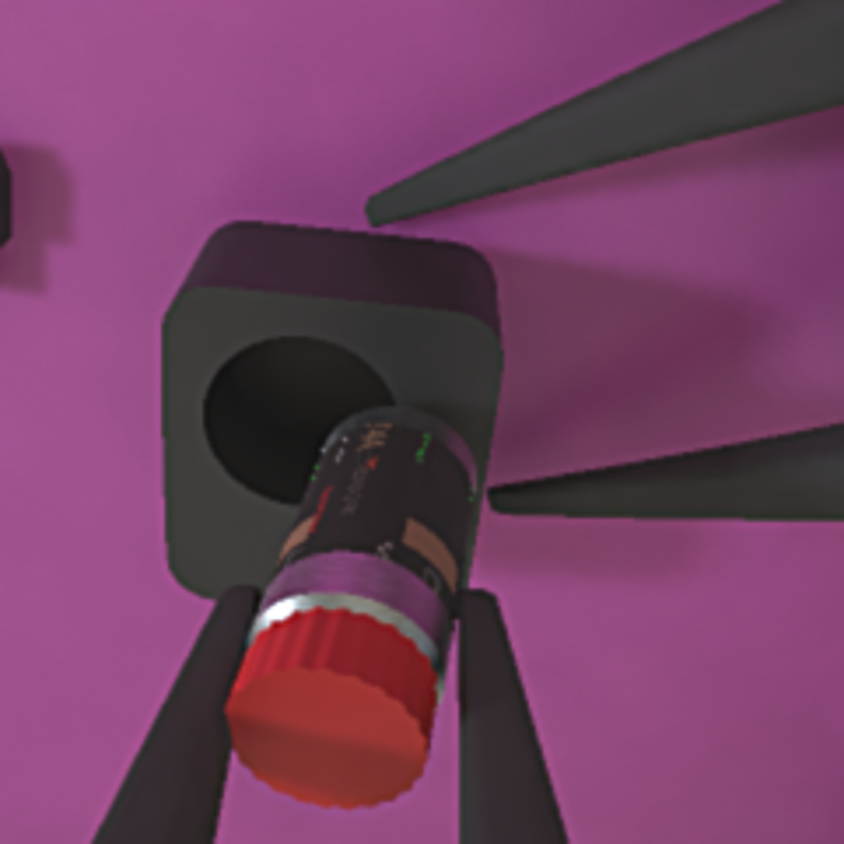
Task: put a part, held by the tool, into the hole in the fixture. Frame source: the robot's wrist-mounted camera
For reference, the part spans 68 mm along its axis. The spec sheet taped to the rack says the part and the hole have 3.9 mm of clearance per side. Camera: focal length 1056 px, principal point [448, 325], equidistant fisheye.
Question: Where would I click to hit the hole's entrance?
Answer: [300, 425]

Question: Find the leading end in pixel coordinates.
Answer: [400, 469]

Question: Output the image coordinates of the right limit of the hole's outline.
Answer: [398, 440]

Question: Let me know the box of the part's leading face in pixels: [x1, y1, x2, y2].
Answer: [334, 411, 466, 524]

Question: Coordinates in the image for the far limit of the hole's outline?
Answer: [290, 505]

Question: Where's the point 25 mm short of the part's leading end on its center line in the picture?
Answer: [377, 550]

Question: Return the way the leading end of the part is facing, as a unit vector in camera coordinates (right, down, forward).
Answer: [0.10, -0.40, 0.91]

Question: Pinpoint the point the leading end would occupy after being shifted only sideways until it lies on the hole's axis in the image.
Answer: [298, 432]

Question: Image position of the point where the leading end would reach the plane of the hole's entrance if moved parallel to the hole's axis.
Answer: [400, 462]

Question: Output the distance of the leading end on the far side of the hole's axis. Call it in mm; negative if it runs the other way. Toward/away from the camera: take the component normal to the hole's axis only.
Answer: +5

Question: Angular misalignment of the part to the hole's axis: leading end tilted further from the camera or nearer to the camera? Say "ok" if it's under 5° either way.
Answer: ok

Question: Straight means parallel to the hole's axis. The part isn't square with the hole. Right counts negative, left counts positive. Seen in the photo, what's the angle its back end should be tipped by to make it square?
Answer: -6°

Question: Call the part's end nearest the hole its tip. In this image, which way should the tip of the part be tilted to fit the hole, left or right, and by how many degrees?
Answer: Left, 6 degrees

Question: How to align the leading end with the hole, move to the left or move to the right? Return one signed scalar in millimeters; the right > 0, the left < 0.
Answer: -19

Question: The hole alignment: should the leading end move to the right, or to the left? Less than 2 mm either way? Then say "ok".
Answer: Left
